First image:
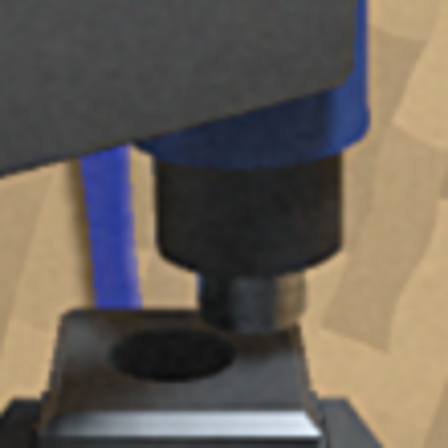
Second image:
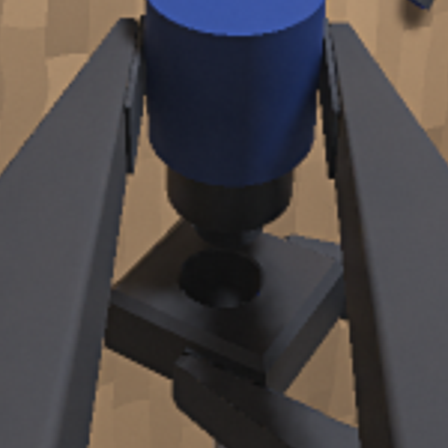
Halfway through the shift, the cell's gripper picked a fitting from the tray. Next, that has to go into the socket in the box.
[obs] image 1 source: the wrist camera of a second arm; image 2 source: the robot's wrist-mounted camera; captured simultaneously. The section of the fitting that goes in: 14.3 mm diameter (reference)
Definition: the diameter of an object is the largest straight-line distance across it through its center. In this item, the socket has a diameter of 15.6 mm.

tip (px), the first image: (251, 311)
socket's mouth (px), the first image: (171, 354)
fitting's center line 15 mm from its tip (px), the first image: (248, 204)
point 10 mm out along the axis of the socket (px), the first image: (171, 282)
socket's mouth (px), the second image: (221, 277)
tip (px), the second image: (228, 223)
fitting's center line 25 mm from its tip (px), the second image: (231, 130)
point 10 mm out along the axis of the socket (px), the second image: (221, 240)
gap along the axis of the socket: 4 mm
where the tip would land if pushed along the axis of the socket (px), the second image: (228, 237)
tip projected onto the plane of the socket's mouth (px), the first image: (251, 339)
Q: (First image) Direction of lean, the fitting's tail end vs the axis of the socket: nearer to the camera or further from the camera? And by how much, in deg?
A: 2° nearer
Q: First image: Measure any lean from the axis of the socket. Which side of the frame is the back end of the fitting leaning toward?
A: Left
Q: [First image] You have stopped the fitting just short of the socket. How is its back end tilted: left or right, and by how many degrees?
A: Left, 2°
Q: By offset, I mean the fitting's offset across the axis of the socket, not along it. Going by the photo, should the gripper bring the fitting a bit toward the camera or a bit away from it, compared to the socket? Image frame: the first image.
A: A bit toward the camera, 5 mm.
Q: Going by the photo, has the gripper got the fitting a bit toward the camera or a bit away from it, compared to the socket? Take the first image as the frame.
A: A bit away from the camera, 5 mm.
